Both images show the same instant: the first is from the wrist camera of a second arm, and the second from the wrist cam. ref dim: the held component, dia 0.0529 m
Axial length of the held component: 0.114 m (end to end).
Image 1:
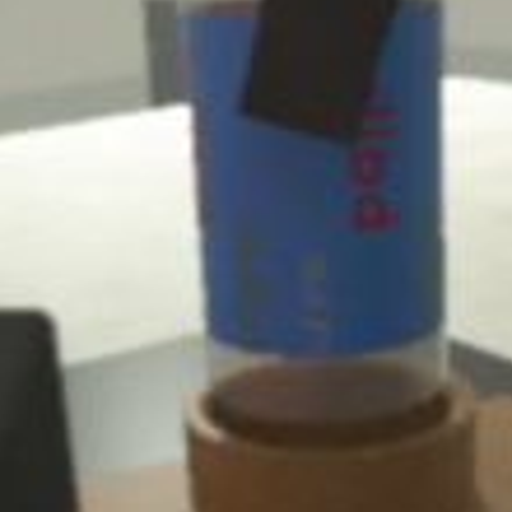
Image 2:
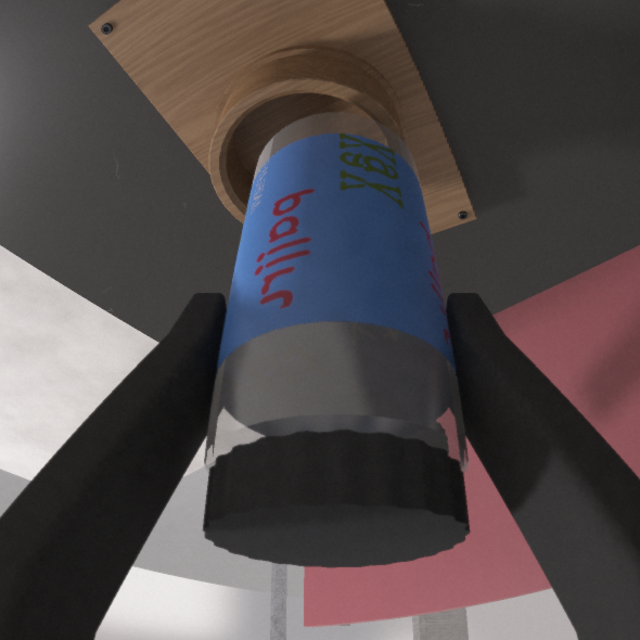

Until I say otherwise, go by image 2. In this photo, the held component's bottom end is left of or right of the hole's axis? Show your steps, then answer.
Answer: Leading end at (336, 180), hole at (307, 170)
Gap along the axis ≈ 6.7 mm
Pushed straight in, it lands at (335, 169)
Its miss has a component of 28.0 px right
Scale that way ≈ 2.96 px/mm
Offset = 28.0 / 2.96 = 9.5 mm
Answer: Right

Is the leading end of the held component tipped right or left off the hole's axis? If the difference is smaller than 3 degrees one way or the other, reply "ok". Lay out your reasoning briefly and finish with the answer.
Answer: Leading end at (336, 180)
50 mm back along its center line: (336, 291)
If it were straight, that would be at (339, 290)
The difference has a component of 3.2 px left
At about 3.9 px/mm, that's 3.2 / 3.9 = 0.8 mm
Its back end leans asin(0.8 / 50) = 1° that way, so its leading end points right
Answer: ok

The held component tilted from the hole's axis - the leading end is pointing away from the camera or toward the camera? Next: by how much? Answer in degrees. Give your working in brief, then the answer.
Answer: Leading end at (336, 180)
50 mm back along its center line: (336, 291)
If it were straight, that would be at (339, 290)
The difference has a component of 1.3 px away from the camera
At about 2.67 px/mm, that's 1.3 / 2.67 = 0.5 mm
Its back end leans asin(0.5 / 50) = 1° that way, so its leading end points toward the camera
Answer: Toward, 1 degree
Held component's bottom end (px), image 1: (327, 385)
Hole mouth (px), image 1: (329, 398)
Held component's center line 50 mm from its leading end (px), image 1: (318, 160)
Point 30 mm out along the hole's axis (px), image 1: (325, 272)
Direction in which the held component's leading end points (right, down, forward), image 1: [0.04, 0.92, 0.39]
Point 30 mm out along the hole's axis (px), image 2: (305, 225)
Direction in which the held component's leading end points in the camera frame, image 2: [0.00, -0.81, 0.59]
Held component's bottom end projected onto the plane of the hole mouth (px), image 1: (328, 413)

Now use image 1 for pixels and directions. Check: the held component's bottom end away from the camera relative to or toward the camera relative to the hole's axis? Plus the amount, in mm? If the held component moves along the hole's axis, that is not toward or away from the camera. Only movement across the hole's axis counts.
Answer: Toward, 9.5 mm
